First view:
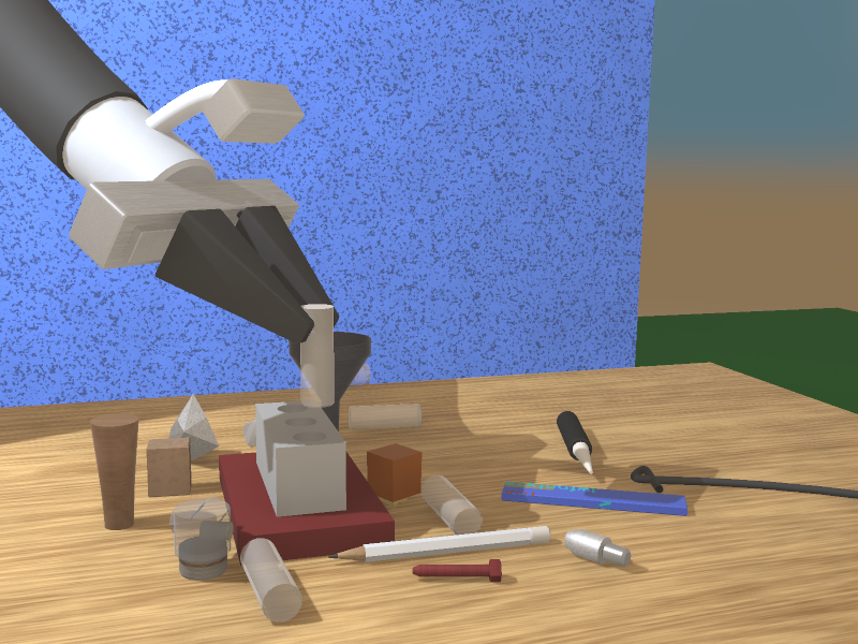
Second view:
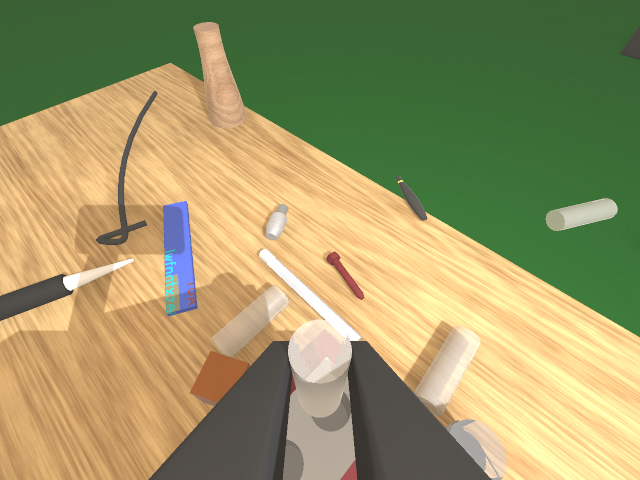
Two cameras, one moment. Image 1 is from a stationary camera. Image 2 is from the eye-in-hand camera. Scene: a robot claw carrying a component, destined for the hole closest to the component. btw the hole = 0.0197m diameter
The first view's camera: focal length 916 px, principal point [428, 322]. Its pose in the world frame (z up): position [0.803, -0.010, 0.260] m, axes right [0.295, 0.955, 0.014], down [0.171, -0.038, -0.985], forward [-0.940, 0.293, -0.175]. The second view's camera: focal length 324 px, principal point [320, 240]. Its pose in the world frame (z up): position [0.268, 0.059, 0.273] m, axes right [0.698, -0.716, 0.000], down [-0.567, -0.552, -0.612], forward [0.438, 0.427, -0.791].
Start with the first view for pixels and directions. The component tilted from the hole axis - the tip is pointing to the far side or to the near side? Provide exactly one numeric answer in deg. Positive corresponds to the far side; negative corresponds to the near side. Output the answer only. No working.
0
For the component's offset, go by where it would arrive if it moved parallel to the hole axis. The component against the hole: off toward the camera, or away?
away
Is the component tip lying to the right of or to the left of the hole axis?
right
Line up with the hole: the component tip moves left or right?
left
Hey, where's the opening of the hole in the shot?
[309, 436]
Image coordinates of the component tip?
[317, 403]
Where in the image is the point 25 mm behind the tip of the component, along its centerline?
[317, 361]
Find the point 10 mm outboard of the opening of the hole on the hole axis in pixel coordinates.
[309, 419]
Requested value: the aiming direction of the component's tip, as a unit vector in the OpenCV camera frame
[-0.01, 0.99, 0.17]
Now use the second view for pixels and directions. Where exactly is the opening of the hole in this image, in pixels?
[330, 407]
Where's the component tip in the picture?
[320, 393]
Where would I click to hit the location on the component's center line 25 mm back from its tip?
[320, 378]
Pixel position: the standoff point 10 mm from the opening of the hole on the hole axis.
[331, 403]
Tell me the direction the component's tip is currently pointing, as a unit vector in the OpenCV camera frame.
[0.00, 0.61, 0.79]
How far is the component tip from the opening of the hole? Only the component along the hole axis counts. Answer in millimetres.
19 mm
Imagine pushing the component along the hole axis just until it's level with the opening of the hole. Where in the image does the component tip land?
[320, 402]
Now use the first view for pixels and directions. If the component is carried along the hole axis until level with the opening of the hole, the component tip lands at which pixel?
[317, 435]
